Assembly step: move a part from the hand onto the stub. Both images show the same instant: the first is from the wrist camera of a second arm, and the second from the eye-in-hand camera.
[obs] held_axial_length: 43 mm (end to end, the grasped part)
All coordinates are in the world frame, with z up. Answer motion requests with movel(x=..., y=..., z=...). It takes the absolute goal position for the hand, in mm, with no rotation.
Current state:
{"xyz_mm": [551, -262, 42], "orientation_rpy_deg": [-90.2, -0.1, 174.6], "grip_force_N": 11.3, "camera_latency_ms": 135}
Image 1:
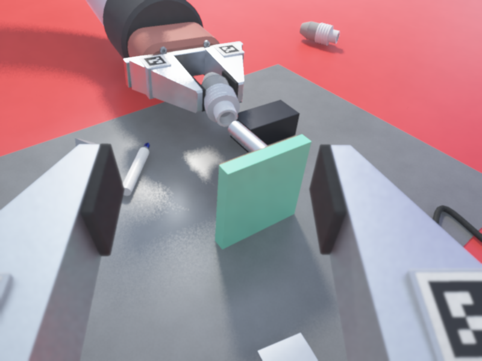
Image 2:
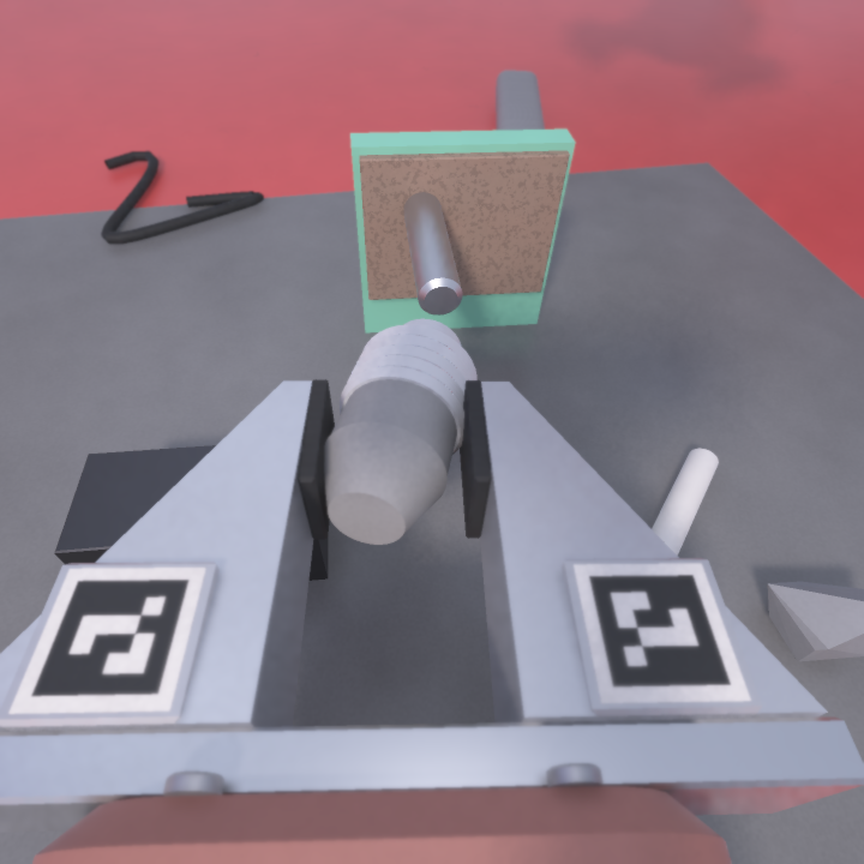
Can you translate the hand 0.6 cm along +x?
movel(x=557, y=-262, z=42)
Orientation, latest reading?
[-90.2, -0.1, 174.6]
